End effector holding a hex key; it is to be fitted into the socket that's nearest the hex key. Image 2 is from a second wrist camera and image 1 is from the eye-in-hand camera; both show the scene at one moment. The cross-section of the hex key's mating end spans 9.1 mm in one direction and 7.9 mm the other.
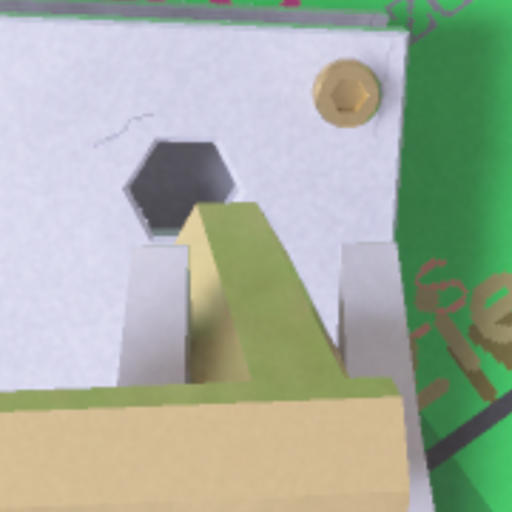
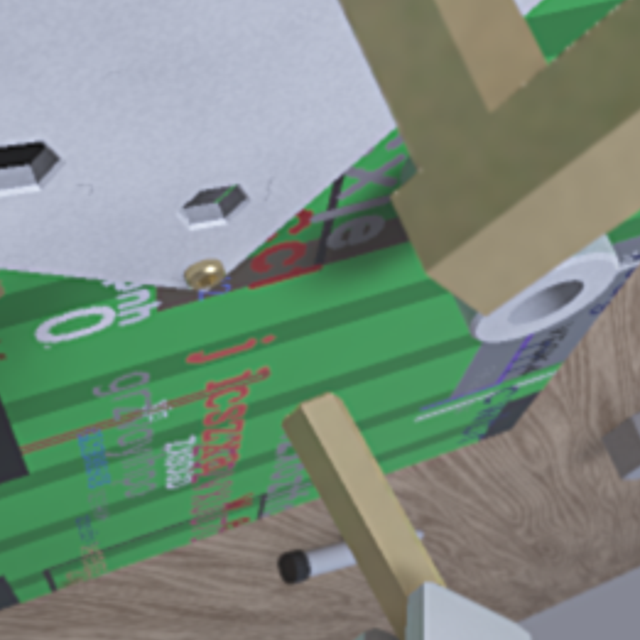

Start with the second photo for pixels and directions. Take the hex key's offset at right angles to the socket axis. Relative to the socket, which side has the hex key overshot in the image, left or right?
Right
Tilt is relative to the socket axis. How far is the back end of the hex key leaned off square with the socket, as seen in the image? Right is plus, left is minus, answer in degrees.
6°
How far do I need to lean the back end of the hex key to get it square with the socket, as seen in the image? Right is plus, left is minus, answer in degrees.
-6°
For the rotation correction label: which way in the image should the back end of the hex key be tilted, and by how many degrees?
Left, 6°
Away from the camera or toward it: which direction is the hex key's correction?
Toward the camera.
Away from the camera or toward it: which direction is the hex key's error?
Away from the camera.
